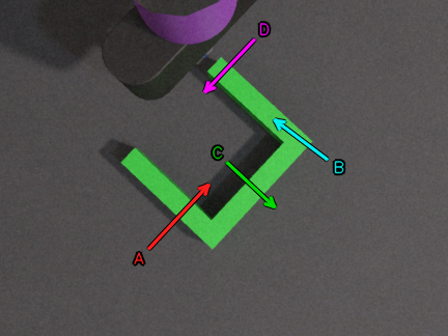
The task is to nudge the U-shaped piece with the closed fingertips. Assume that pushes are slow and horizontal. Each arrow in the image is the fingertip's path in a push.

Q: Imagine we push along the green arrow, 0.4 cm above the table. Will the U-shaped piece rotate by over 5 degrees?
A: No
